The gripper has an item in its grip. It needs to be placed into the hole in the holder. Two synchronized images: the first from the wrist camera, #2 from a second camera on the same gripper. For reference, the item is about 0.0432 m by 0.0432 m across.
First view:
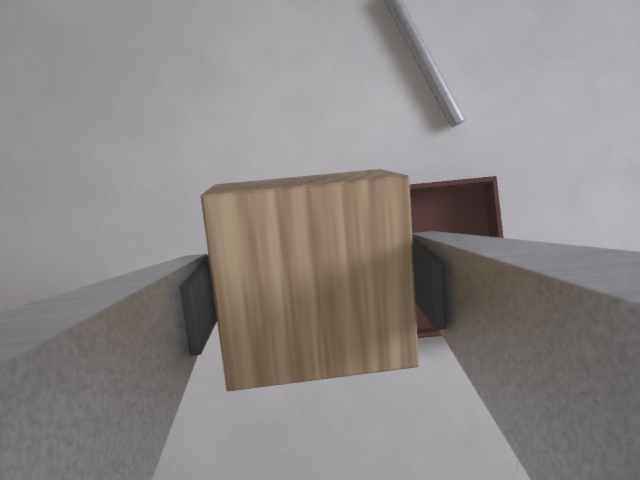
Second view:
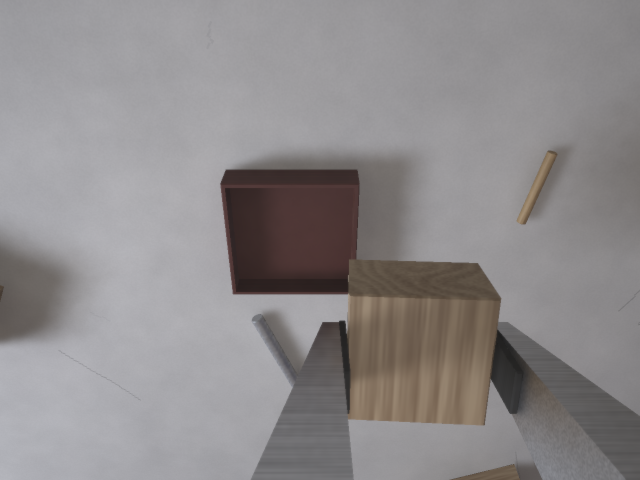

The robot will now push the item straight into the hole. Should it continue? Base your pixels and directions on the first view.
Not yet. Swing the item's back end 5 degrees to the left and 13 degrees toward the top of the picture, pivoting on its leading end. Shift the item 43.4 mm to the right. Then slide it straight in.
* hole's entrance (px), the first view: [429, 259]
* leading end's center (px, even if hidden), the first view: [305, 256]
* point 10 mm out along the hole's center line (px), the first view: [436, 259]
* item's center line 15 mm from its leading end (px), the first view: [310, 270]
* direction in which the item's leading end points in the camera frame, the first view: [-0.10, -0.19, 0.98]
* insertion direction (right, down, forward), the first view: [-0.02, 0.04, 1.00]
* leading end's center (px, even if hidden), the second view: [408, 317]
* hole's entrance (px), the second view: [291, 243]
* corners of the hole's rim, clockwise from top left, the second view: [224, 188], [355, 188], [351, 292], [236, 292]
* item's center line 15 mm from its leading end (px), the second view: [413, 339]
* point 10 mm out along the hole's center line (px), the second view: [290, 256]
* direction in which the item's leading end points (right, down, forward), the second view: [0.06, -0.31, 0.95]
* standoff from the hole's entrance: 41.5 mm
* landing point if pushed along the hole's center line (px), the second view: [394, 253]
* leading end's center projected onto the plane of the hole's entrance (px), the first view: [306, 257]
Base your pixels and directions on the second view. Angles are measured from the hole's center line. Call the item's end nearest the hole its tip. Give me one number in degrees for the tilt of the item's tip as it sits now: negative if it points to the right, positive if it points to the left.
-2°
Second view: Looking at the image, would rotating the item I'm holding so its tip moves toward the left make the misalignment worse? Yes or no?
No
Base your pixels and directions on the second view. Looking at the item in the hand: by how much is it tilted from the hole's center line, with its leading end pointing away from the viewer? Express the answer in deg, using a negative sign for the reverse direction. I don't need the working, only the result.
14
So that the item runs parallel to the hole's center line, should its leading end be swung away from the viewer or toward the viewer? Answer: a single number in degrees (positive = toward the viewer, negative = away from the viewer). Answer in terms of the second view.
14
